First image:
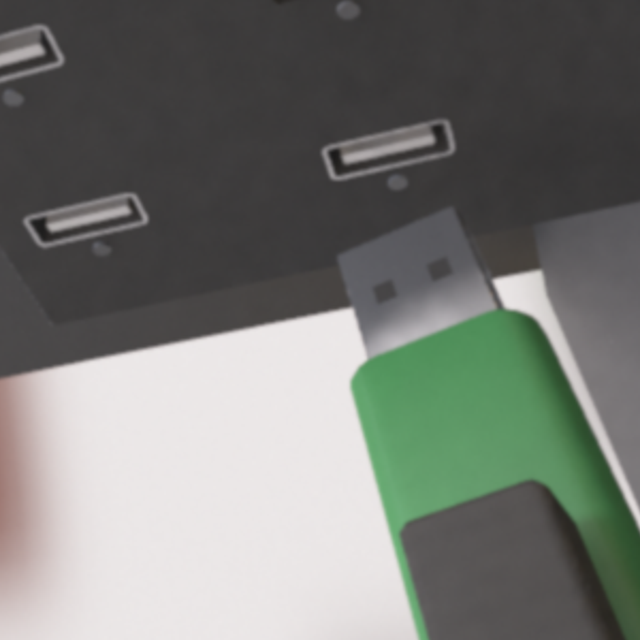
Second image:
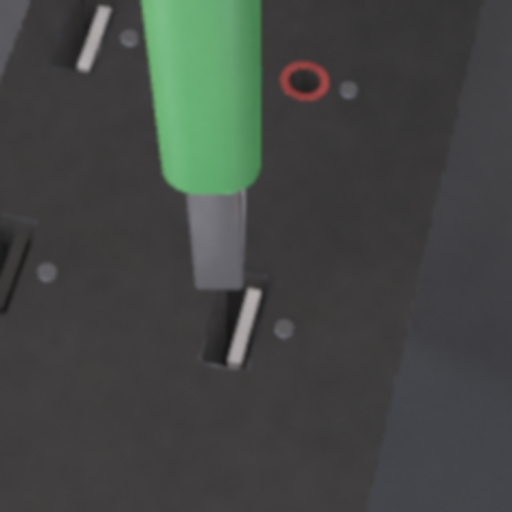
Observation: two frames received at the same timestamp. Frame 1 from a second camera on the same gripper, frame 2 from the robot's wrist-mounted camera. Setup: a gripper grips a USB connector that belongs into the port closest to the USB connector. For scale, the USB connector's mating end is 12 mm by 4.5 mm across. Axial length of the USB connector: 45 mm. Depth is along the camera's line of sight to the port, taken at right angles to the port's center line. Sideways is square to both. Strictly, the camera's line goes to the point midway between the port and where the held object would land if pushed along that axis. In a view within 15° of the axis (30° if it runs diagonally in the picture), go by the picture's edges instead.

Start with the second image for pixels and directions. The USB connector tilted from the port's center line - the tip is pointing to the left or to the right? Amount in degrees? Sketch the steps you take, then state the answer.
Tip at [220, 240]
20 mm back along its center line: [206, 27]
If it were straight, that would be at [221, 40]
The difference has a component of 15.1 px to the left
At about 13.05 px/mm, that's 15.1 / 13.05 = 1.2 mm
Its back end leans asin(1.2 / 20) = 3° that way, so its tip points to the right
So: right, 3°
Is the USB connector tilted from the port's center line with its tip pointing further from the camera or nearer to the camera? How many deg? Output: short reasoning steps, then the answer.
If it were straight, the USB connector would be seen about 43° from end-on
It's seen about 46° from end-on
Its back end leans 46 - 43 = 3° further from the camera, so its tip points nearer to the camera
So: nearer, 3°
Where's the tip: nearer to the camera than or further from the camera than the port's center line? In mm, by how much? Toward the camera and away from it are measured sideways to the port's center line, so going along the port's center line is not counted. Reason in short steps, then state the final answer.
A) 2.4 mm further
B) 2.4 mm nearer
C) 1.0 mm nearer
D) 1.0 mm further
The second image: tip at [220, 240], port at [236, 318]
The first image: tip at [403, 242], port at [388, 150]
Let g be the gap along the axis, d the offset away from the second image's camera, and s the offset to the right in the second image
s ≈ -1.7 mm
In the second image it looks 6.7 mm out along the axis: 0.63 g + 0.78 d + 0.01 s = 6.7
In the first image it looks 8.4 mm out along the axis: 0.78 g - 0.13 d + 0.61 s = 8.4
Solving: g = 11.9 mm, d = -1.0 mm
So: C
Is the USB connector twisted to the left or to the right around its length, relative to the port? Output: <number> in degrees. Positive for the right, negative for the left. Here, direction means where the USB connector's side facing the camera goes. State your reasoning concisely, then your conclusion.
Across its tip, its midline runs from [197, 240] to [244, 240]
Matched to the port, that would run from [198, 236] to [243, 245]
So it's rolled about 13° to the right
So: +13
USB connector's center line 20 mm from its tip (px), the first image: [480, 452]
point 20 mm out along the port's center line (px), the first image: [445, 328]
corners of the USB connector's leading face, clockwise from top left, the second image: [198, 193], [244, 193], [243, 290], [195, 290]
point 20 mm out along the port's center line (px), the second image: [240, 162]
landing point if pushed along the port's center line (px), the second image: [220, 325]
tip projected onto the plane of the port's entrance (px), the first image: [372, 144]
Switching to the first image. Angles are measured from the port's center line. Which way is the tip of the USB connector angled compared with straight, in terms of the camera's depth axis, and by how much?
Away from the camera, 4°
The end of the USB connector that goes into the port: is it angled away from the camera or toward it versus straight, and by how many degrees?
Away from the camera, 4°
